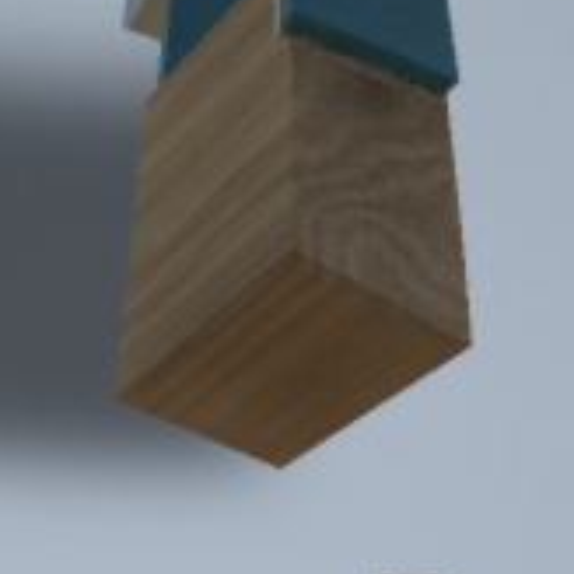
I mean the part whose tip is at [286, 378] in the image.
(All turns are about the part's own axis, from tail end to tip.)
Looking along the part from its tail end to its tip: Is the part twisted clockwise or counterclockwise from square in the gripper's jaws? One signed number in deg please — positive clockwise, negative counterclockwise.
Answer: -10.5
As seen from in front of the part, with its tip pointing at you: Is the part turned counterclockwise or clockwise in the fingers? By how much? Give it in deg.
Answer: Clockwise, 10.5 degrees
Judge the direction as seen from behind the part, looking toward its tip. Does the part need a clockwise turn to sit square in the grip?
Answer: Yes
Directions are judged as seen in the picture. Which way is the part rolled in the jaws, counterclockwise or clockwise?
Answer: Clockwise
